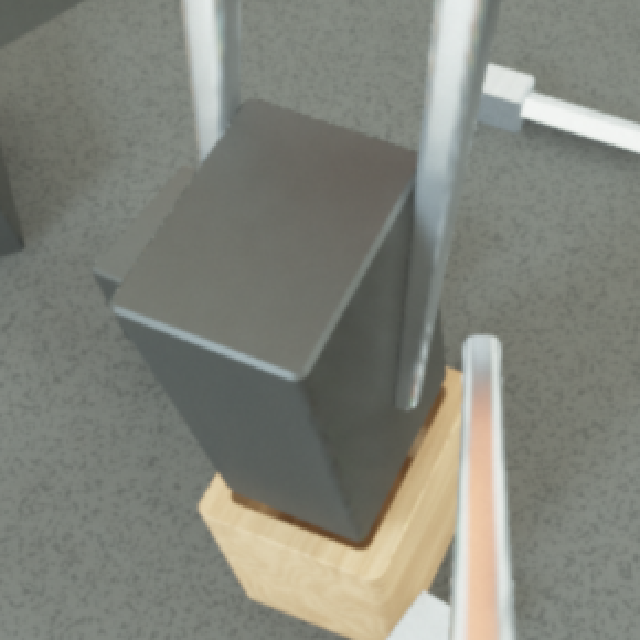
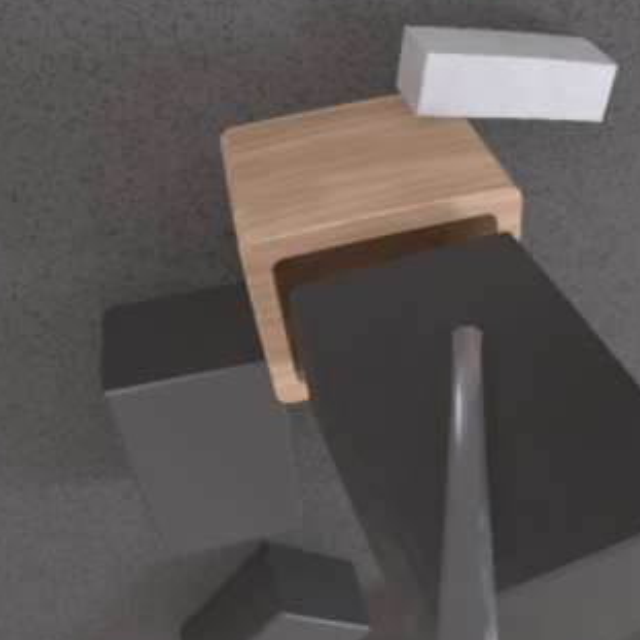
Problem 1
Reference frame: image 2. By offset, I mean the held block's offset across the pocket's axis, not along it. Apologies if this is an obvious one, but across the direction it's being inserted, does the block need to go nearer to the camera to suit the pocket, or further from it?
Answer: further
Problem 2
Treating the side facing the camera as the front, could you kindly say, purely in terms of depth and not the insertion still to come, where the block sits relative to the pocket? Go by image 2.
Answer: In front of it
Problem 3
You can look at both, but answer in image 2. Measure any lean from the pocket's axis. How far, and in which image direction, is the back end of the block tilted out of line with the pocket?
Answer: 5° to the right
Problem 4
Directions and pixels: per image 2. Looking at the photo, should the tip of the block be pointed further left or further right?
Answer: It should be pointed further right.
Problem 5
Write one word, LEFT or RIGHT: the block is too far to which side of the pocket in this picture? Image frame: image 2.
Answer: RIGHT
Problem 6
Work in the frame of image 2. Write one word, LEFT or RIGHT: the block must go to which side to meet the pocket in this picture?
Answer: LEFT
